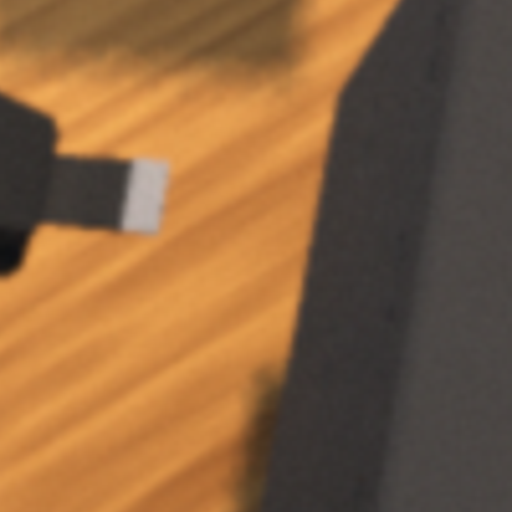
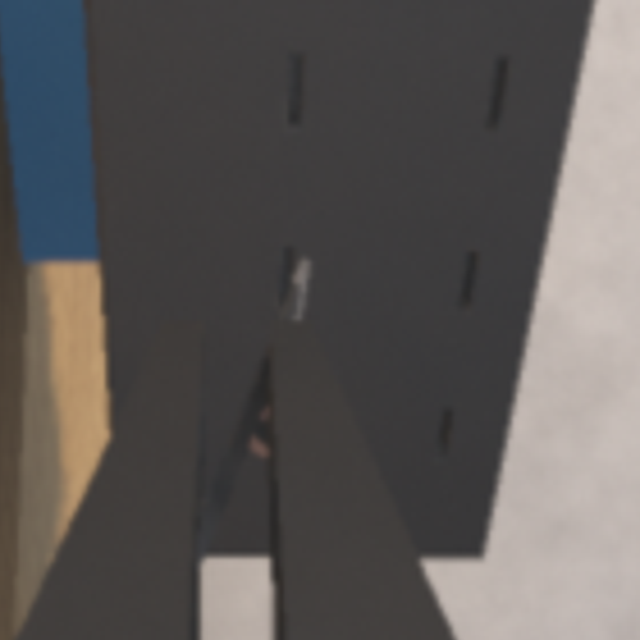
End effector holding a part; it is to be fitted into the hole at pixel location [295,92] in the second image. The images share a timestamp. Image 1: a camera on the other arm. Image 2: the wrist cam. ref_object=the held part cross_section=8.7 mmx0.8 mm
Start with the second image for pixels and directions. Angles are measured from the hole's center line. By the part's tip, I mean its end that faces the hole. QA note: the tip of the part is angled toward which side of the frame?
Right
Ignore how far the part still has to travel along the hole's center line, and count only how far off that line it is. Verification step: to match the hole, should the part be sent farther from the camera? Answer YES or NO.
NO
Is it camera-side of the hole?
No.
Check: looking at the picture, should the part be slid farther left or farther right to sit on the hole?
Farther right
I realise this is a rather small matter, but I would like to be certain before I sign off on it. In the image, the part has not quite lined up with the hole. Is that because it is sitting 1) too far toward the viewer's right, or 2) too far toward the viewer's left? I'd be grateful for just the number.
2
